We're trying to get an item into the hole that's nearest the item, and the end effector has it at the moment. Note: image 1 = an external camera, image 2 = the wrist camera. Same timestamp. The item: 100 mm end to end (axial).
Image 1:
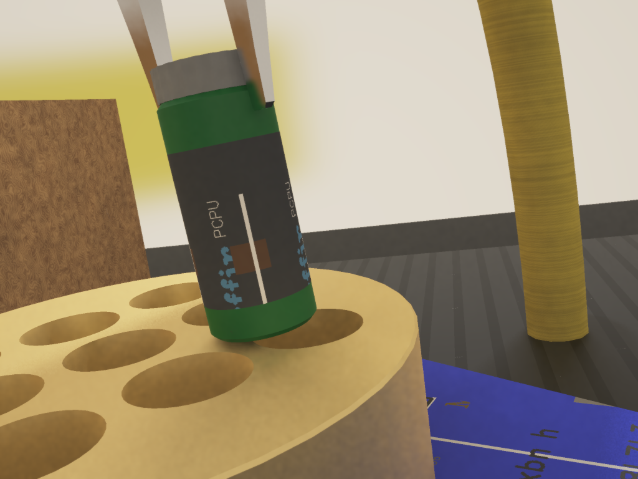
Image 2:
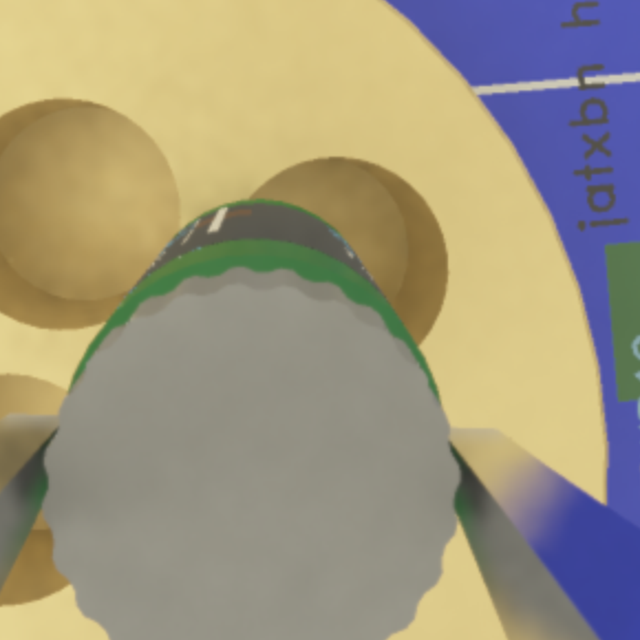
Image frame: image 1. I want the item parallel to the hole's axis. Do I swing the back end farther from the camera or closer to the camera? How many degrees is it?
1 deg closer

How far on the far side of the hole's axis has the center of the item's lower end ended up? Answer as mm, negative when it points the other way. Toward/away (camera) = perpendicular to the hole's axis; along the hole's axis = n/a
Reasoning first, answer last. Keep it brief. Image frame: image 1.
Leading end at (264, 323), hole at (307, 327)
Gap along the axis ≈ 2.7 mm
Pushed straight in, it lands at (266, 329)
Its miss has a component of 4.0 px farther from the camera
Scale that way ≈ 0.83 px/mm
Offset = 4.0 / 0.83 = 4.8 mm
Final answer: +4.8

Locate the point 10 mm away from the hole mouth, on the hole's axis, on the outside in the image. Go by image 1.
(303, 302)

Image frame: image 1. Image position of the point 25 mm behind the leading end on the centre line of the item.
(250, 261)

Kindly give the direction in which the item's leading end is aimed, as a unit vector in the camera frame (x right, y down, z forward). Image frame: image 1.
[0.20, 0.96, 0.18]

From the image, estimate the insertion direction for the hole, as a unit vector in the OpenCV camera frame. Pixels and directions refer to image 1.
[0.14, 0.97, 0.19]

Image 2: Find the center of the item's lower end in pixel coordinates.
(258, 310)

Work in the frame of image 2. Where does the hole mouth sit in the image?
(336, 270)

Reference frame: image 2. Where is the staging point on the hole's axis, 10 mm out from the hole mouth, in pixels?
(343, 276)

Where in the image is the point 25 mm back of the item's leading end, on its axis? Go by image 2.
(257, 336)

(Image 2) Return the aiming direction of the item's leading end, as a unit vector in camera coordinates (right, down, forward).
[-0.02, -0.03, 1.00]

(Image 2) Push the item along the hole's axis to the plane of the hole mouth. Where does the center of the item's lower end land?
(257, 307)
